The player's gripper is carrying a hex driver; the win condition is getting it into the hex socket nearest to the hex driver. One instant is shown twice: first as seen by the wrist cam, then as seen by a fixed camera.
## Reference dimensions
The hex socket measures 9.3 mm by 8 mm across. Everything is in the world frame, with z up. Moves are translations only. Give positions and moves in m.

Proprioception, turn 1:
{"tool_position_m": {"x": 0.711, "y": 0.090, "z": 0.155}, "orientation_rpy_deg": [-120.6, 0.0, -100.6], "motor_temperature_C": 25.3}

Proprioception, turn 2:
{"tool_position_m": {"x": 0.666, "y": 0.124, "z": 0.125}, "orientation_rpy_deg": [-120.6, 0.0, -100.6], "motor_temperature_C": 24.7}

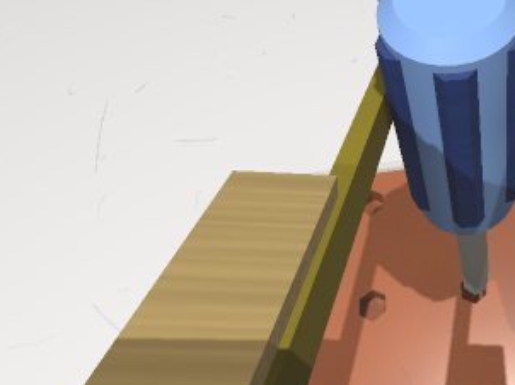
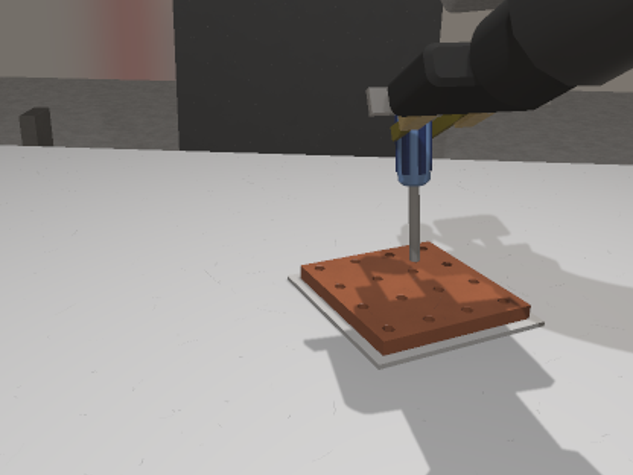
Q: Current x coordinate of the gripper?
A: 0.666
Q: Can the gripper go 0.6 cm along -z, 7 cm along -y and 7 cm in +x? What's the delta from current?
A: {"x": 0.070, "y": -0.070, "z": -0.006}
